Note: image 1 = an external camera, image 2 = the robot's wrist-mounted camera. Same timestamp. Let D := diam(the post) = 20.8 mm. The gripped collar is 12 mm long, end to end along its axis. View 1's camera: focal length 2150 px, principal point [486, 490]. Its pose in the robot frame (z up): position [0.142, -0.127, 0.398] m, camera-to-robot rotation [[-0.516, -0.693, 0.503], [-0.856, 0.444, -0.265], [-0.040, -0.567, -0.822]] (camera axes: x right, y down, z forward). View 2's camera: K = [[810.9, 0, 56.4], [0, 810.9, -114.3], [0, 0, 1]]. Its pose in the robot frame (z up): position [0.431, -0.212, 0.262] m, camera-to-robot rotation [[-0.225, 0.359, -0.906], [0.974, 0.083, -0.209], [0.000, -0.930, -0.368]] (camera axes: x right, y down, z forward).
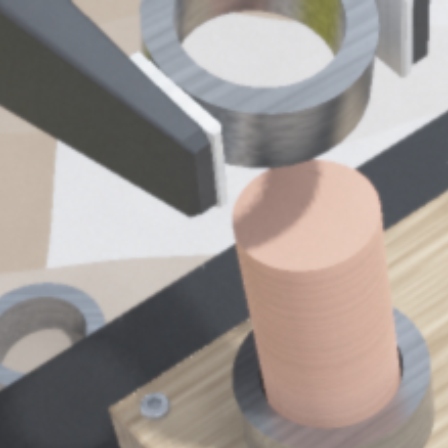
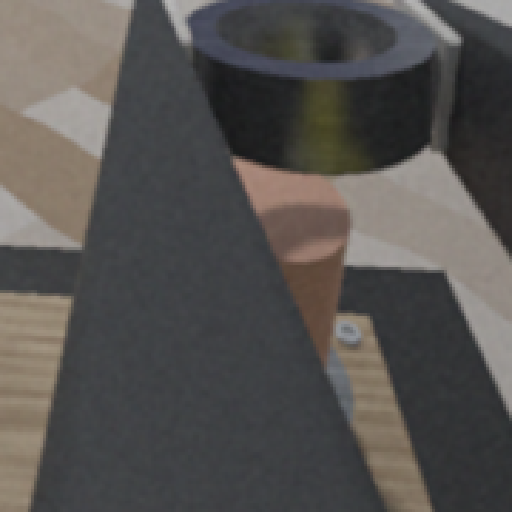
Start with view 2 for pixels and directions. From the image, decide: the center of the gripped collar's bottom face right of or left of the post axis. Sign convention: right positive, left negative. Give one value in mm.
1.9
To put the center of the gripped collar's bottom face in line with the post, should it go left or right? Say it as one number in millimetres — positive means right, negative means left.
-1.9
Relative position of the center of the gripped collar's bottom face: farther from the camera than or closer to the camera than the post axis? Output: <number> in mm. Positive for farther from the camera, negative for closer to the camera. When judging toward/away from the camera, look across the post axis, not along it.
-6.6
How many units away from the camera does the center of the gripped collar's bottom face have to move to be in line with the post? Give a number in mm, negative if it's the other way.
6.6
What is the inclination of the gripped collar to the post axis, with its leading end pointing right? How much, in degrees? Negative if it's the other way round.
6
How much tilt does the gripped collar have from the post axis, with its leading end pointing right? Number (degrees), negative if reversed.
6
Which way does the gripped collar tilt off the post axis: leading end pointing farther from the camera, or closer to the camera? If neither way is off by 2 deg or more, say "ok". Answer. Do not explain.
Closer
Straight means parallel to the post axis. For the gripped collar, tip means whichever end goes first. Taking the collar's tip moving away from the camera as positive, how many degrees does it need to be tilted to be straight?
10°
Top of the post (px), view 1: [306, 213]
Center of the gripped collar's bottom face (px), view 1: [256, 76]
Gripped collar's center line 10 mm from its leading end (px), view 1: [259, 26]
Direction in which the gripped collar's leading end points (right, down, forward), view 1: [-0.13, 0.47, 0.87]
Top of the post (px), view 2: [276, 205]
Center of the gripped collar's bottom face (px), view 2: [302, 114]
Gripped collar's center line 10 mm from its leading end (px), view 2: [303, 41]
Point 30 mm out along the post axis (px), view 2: [298, 29]
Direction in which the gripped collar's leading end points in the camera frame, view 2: [0.04, 0.98, 0.18]
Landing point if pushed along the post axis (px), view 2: [285, 241]
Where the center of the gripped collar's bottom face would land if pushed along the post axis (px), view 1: [276, 186]
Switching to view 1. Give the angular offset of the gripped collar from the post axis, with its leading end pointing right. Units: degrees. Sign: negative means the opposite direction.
-9
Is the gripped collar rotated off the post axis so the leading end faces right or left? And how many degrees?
Left, 9 deg
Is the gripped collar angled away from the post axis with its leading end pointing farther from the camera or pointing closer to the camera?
Farther
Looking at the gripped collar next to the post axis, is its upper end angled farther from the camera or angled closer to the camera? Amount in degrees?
Closer, 8 deg
